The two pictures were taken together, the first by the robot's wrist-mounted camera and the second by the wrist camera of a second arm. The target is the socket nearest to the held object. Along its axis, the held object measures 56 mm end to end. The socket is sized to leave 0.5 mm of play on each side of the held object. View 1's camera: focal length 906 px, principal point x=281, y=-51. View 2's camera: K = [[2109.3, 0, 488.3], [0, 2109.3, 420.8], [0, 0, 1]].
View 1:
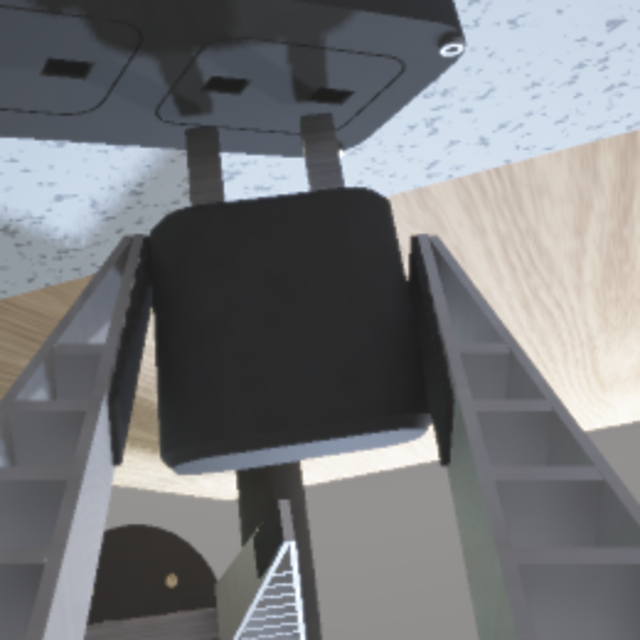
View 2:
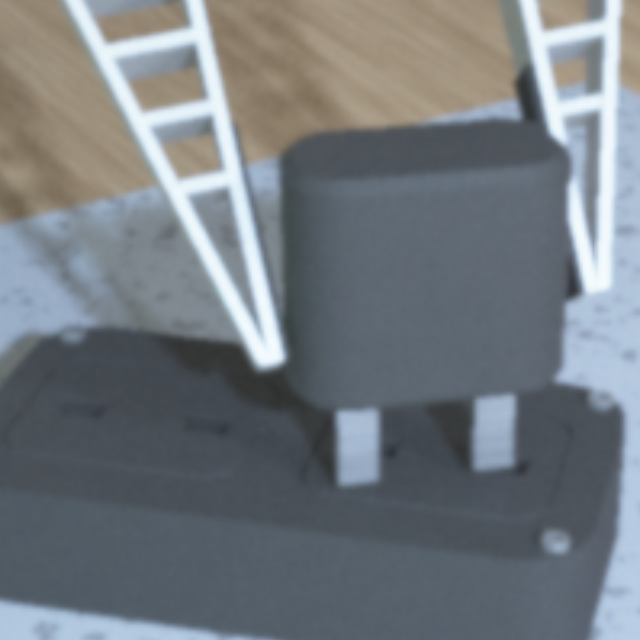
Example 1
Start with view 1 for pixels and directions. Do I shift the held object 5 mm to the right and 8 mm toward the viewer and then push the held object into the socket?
Not yet. Twist the held object 25.3 degrees clockwise, as seen from its tail end. Then make that move, and guide it straight in.
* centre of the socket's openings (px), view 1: x=279, y=91
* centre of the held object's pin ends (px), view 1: x=258, y=123
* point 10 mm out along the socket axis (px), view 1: x=287, y=140
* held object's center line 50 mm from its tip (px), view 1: x=294, y=408
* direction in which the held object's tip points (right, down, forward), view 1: [-0.13, -0.80, 0.58]
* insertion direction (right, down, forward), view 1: [-0.14, -0.80, 0.58]
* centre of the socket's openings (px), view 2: x=438, y=454
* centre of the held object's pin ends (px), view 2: x=424, y=471
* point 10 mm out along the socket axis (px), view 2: x=439, y=402
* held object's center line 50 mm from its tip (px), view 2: x=425, y=187
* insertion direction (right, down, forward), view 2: [-0.03, 0.86, 0.51]
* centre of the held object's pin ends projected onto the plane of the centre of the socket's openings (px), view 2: x=423, y=483
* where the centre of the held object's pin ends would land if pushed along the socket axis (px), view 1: x=257, y=113
